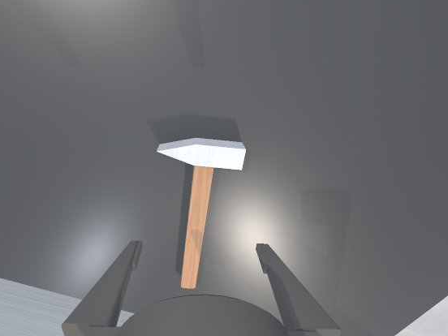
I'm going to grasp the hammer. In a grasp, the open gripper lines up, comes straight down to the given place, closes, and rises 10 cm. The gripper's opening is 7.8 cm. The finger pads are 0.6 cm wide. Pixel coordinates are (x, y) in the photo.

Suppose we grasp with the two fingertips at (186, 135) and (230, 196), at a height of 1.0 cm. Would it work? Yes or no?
Yes
